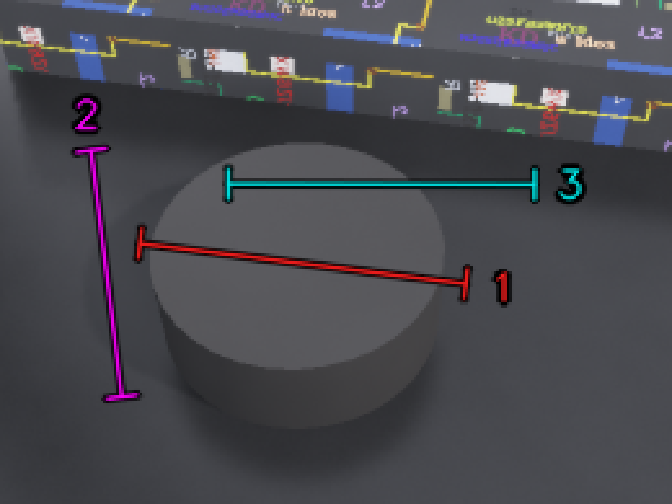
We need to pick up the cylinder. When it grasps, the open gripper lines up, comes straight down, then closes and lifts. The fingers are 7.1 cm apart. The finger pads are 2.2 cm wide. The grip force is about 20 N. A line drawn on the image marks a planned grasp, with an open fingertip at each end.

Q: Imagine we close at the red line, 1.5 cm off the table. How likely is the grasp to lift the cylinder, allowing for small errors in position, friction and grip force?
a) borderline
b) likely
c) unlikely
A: b
